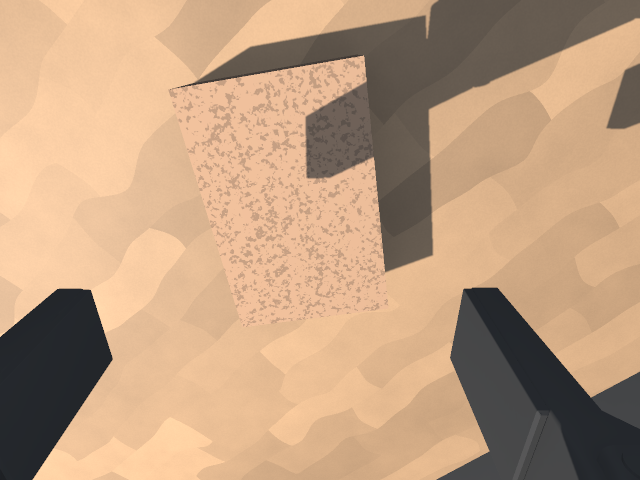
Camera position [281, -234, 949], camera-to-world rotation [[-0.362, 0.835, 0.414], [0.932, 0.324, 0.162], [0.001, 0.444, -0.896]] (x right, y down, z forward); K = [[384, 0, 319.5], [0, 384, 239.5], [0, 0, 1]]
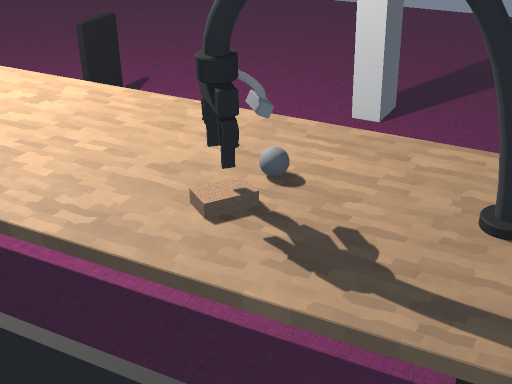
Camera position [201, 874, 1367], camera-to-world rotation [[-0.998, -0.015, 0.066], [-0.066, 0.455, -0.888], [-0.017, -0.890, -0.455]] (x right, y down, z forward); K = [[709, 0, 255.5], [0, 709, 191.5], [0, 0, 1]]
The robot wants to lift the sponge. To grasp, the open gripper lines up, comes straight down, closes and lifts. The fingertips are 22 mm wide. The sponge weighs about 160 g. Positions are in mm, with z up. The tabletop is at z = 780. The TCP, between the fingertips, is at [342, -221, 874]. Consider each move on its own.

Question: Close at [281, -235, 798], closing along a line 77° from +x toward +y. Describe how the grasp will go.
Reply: It slips out as the fingers close.

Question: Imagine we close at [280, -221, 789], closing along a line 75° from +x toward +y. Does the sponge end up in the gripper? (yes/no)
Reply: no

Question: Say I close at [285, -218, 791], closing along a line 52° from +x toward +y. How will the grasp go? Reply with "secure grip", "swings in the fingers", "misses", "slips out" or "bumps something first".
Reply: slips out

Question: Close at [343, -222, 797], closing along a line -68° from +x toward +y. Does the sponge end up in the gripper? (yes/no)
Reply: yes

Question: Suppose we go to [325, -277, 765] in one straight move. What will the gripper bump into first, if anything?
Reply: The sponge

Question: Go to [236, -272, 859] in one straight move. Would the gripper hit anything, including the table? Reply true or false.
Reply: false

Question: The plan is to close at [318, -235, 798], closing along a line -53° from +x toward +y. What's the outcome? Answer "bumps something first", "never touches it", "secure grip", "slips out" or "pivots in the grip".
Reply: secure grip

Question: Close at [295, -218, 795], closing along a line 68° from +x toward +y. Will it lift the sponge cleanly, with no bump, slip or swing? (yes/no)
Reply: no

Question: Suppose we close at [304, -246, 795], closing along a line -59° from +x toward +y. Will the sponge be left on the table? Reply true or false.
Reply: false

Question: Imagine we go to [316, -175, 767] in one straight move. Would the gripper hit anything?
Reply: Yes.
